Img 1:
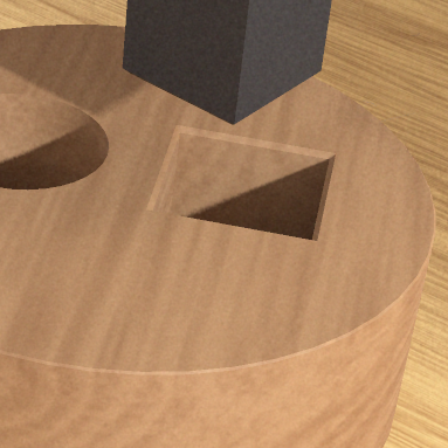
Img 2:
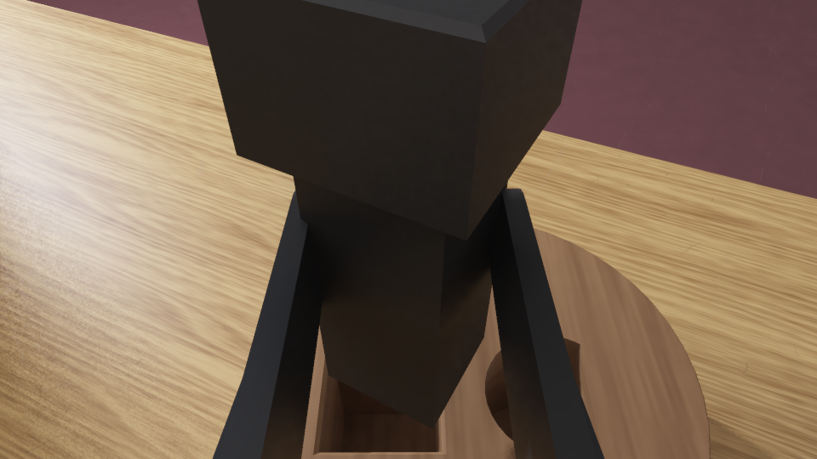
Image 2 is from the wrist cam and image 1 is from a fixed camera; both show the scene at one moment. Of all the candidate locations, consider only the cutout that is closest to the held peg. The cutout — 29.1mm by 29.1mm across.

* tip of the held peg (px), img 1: x=221, y=75
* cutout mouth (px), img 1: x=244, y=180
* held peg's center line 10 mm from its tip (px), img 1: x=227, y=26
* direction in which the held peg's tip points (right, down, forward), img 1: [-0.06, 0.77, 0.63]
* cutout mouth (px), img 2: x=381, y=393
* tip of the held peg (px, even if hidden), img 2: x=408, y=359
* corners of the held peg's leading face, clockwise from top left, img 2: x=390, y=304, x=476, y=342, x=430, y=424, x=336, y=376
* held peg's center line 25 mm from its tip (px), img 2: x=408, y=285
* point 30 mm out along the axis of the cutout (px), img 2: x=375, y=324
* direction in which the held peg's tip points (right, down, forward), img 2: [0.00, 0.73, 0.68]
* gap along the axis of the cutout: 2.0 cm
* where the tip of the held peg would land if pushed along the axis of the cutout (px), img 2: x=409, y=401
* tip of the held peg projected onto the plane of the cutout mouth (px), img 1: x=209, y=168

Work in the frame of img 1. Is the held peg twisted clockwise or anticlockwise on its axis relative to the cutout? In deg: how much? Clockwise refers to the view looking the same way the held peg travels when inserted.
29 deg clockwise

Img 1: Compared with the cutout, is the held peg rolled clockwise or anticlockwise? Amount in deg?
29 deg clockwise

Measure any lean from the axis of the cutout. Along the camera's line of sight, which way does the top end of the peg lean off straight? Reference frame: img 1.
Toward the camera

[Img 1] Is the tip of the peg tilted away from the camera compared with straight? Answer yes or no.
yes

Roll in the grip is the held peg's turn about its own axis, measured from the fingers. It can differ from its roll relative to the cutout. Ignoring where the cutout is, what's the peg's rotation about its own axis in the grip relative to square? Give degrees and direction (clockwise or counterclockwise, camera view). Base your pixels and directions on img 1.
29° clockwise

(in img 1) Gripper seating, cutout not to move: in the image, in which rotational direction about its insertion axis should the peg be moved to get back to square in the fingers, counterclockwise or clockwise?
Counterclockwise

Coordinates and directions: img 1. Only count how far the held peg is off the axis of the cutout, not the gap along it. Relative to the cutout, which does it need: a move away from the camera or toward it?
toward

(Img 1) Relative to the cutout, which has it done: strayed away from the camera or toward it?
away
